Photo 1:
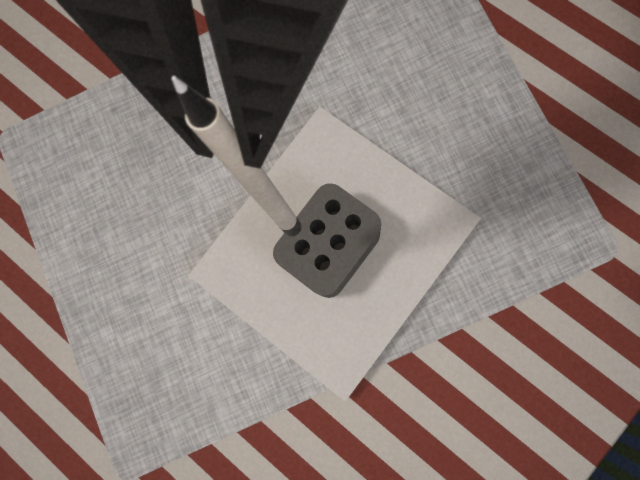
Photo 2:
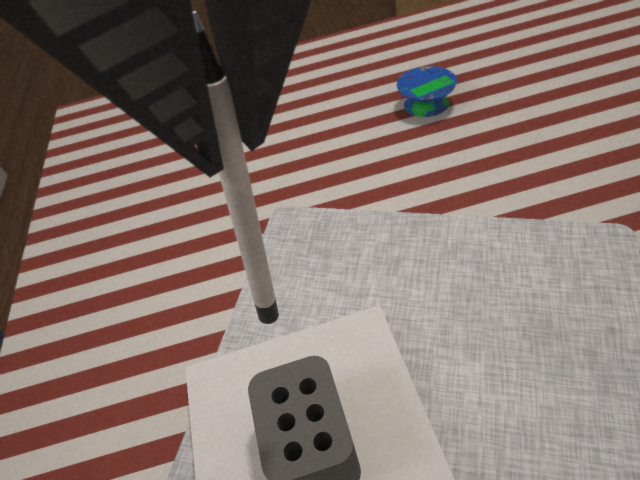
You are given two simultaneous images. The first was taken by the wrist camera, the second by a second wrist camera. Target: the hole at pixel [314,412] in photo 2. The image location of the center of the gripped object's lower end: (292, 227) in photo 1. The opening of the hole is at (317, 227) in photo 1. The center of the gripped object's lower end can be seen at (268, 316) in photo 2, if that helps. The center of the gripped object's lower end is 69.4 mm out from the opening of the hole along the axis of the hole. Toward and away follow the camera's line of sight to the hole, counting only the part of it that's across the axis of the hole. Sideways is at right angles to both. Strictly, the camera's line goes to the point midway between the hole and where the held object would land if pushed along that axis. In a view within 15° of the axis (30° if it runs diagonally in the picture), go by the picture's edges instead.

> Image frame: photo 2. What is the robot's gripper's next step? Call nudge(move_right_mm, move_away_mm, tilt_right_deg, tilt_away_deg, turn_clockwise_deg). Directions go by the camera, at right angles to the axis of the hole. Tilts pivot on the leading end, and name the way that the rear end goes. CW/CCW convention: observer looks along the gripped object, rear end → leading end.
nudge(2.8, -12.4, -5, 3, 0)
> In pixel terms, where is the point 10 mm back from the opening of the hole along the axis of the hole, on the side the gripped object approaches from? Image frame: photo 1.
(315, 224)
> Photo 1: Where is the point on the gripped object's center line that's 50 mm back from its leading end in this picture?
(263, 190)
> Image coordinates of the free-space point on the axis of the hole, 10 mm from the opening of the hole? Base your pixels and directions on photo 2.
(311, 403)
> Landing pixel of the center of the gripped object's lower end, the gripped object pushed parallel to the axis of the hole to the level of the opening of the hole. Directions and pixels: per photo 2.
(300, 393)
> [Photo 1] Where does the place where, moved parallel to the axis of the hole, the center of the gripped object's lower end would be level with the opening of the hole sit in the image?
(310, 248)
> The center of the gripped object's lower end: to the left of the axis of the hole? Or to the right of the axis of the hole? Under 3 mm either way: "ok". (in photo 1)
Left
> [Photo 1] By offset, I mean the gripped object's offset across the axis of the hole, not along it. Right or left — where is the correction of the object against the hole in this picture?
Right
